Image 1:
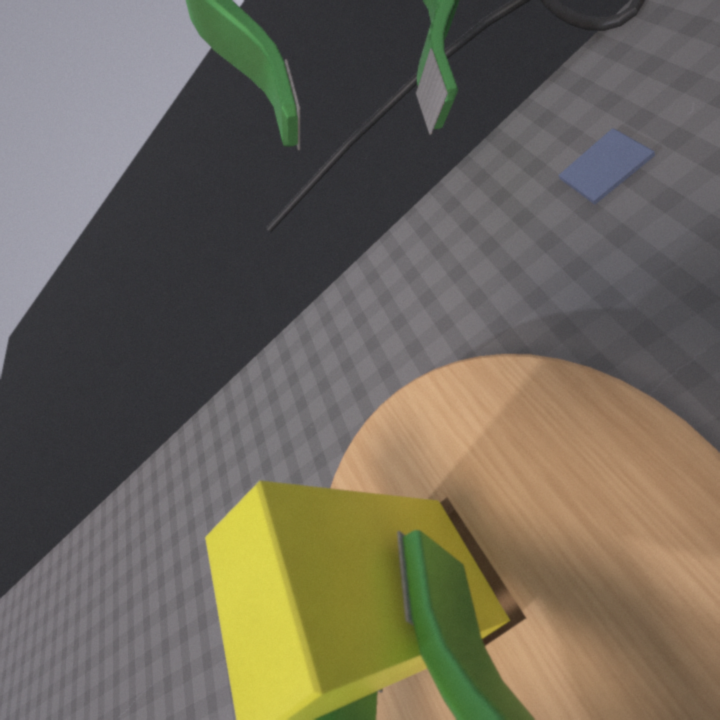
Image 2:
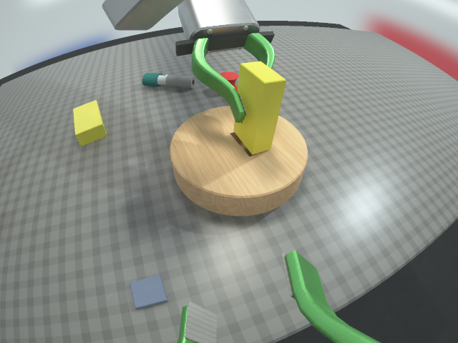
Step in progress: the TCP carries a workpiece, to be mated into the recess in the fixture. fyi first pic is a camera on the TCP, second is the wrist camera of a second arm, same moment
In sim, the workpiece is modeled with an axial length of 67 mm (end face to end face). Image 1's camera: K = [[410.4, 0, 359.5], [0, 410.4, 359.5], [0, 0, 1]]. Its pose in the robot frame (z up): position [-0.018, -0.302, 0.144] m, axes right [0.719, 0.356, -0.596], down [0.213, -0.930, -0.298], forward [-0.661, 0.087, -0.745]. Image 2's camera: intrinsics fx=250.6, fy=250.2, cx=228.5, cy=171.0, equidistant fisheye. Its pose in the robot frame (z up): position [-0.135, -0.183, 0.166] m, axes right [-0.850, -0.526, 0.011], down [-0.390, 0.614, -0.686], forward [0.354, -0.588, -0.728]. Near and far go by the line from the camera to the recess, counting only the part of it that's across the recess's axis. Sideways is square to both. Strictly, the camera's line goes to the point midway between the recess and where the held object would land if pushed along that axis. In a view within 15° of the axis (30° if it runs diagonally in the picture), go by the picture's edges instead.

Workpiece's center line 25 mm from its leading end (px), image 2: (255, 117)
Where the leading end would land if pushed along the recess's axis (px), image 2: (251, 141)
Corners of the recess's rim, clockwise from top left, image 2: (229, 133), (248, 127), (268, 149), (249, 156)
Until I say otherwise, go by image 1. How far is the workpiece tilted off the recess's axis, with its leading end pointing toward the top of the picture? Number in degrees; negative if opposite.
-2
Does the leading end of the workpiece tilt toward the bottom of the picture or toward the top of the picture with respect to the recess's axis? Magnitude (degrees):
Down, 2 deg
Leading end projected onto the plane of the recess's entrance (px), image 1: (449, 572)
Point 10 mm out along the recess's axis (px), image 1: (440, 574)
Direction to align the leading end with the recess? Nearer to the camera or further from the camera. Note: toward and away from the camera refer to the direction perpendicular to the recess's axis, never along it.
Nearer
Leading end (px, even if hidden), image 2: (251, 140)
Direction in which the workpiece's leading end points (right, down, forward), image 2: [-0.06, 0.67, 0.74]
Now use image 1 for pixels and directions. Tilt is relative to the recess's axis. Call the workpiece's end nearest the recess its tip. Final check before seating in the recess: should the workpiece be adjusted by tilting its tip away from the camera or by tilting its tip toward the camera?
It should be adjusted by tilting its tip 3° away from the camera.
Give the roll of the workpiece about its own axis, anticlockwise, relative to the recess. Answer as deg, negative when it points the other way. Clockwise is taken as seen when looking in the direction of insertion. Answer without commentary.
-1
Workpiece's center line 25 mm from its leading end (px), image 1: (396, 579)
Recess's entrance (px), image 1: (456, 571)
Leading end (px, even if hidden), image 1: (447, 572)
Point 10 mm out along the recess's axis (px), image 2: (249, 132)
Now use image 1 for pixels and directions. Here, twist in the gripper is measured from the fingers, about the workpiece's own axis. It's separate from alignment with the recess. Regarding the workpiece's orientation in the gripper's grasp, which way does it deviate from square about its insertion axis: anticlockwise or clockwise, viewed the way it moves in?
Anticlockwise
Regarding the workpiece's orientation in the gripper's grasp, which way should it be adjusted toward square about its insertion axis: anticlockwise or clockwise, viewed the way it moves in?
Clockwise
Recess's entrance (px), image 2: (248, 141)
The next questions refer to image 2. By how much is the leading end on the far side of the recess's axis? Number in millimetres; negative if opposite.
+0.3
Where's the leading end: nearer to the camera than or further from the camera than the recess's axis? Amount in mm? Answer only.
Further, 0.3 mm
